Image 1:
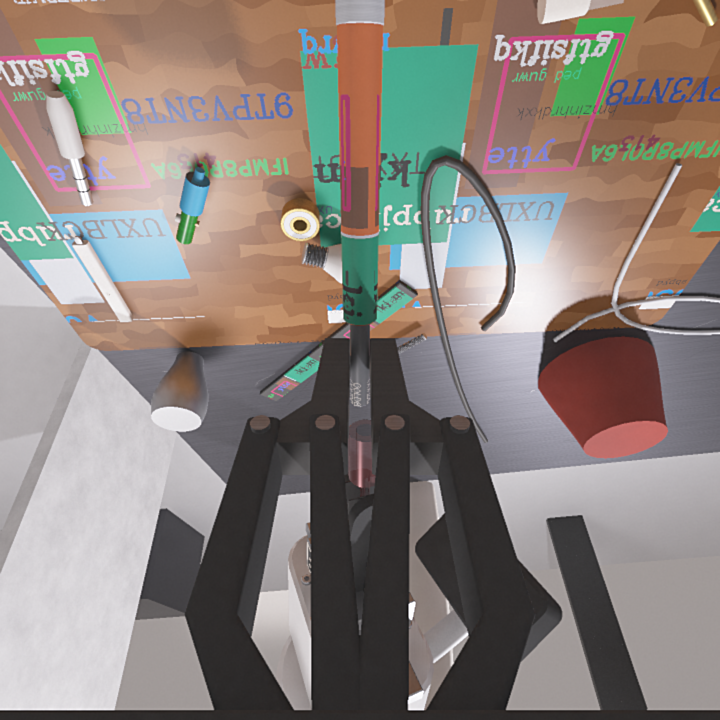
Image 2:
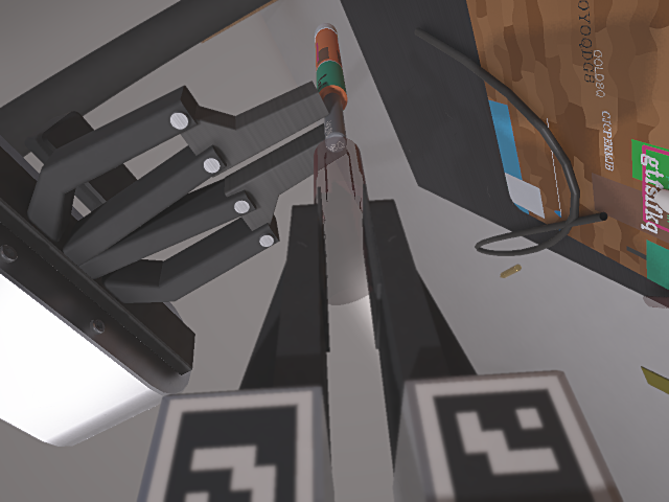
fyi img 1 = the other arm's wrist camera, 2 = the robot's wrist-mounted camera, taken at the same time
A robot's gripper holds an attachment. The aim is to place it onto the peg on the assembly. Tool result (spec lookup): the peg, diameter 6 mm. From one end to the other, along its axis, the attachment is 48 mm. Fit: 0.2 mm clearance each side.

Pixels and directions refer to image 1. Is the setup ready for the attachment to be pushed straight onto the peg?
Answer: No. Move the attachment 1.9 mm left and 0.6 mm closer to the camera. Then push it straight on.
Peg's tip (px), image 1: (360,401)
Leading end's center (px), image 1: (365,429)
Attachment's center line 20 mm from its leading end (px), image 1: (365,473)
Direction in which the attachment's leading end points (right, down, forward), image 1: [0.00, -0.86, -0.51]
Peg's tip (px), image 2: (336,143)
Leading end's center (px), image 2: (337,158)
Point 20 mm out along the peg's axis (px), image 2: (339,180)
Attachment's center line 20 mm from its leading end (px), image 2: (341,202)
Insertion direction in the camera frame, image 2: [-0.04, -0.64, 0.77]
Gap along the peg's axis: 12.2 mm
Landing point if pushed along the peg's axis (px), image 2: (335,136)
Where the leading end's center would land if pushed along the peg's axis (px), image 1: (365,400)

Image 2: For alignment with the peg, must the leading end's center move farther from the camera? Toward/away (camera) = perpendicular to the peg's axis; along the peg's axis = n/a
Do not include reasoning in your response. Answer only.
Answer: Yes
